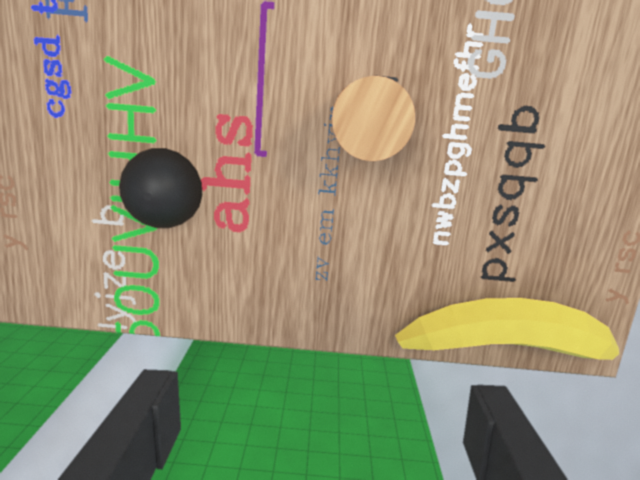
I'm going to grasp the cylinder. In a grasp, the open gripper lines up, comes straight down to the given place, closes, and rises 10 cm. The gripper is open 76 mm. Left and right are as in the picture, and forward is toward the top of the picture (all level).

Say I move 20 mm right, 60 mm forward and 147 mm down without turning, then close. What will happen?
It's held firmly, and lifts cleanly.
